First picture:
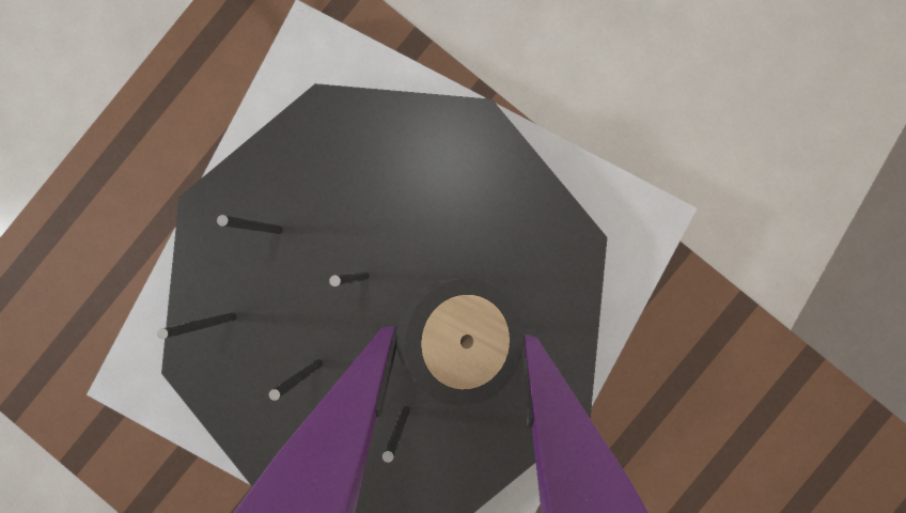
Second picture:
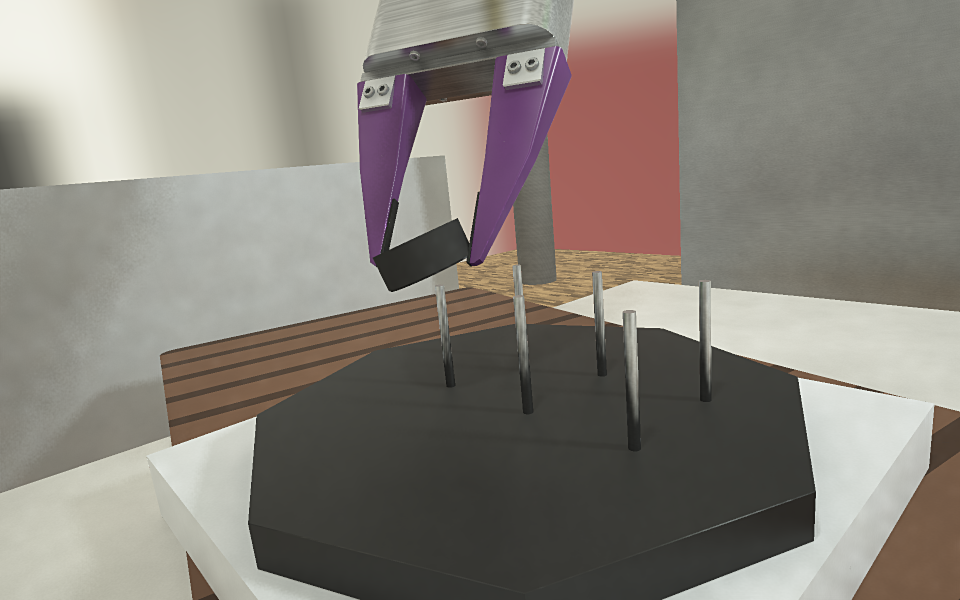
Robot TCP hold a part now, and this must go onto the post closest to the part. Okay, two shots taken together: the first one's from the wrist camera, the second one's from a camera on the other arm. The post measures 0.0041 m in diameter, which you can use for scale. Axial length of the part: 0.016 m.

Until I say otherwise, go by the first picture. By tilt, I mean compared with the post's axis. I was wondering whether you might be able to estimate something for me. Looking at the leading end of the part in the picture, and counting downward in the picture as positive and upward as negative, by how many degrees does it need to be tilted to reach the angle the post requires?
-3°

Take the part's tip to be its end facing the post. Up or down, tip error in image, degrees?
Down 3°

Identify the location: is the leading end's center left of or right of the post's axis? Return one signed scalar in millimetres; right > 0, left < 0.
+1.1

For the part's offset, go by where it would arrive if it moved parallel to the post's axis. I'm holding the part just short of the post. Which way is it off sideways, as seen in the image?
Right.

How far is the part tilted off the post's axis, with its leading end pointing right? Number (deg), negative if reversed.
-19

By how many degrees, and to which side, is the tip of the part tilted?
19° to the left

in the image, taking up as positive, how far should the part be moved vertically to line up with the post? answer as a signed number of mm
-3.6 mm

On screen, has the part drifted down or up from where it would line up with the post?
Up
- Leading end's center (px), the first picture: [451, 335]
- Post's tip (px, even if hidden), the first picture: [448, 342]
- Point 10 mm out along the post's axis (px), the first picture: [447, 347]
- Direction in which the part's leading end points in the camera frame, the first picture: [-0.31, 0.06, 0.95]
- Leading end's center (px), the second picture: [431, 272]
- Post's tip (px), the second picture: [439, 285]
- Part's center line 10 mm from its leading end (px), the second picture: [421, 250]
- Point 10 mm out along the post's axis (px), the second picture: [436, 262]
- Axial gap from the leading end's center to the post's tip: 6.4 mm
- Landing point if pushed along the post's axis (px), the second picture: [433, 287]
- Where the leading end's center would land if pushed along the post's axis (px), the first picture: [452, 332]
